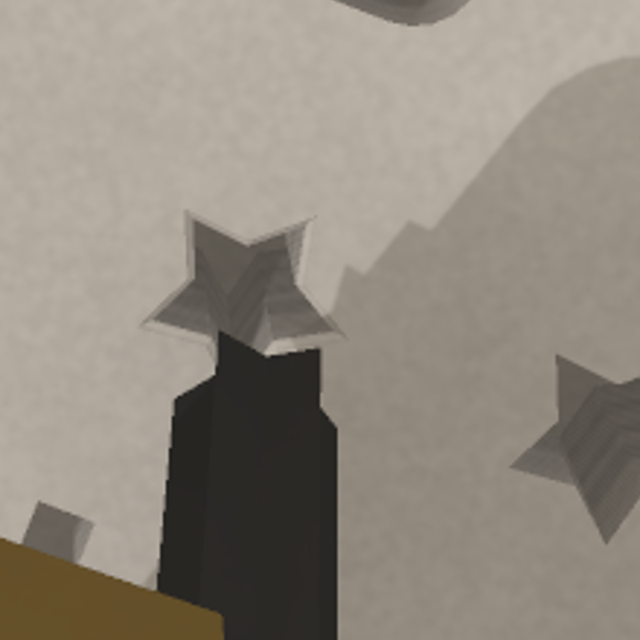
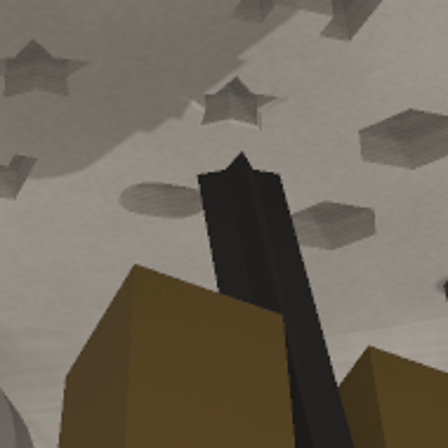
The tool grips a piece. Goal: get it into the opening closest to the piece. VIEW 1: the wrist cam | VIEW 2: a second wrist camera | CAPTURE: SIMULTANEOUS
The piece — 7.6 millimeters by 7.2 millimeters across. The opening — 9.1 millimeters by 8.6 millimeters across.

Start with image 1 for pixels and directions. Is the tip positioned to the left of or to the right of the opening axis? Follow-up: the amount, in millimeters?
0.1 mm right
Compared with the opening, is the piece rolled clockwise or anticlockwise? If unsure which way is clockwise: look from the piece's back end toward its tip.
Clockwise
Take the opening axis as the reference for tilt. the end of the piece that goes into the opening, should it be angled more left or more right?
left
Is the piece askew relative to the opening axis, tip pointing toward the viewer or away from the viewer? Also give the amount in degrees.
16.7° toward
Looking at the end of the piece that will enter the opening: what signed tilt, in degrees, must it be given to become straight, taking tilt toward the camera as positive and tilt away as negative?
-16.7°
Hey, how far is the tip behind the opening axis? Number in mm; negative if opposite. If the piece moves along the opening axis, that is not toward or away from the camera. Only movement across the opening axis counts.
0.7
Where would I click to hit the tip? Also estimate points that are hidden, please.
[259, 385]
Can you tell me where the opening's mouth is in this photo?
[245, 300]
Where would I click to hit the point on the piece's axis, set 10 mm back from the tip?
[251, 556]
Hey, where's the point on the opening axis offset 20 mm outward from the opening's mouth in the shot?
[276, 506]
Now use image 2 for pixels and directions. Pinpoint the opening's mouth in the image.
[232, 107]
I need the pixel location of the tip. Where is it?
[235, 180]
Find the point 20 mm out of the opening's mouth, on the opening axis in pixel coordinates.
[246, 322]
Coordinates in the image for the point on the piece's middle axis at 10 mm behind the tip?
[255, 269]
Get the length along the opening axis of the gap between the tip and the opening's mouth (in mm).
7.8
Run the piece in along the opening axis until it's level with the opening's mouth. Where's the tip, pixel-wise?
[230, 104]
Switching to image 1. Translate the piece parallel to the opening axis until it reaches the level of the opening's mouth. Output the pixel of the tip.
[248, 313]
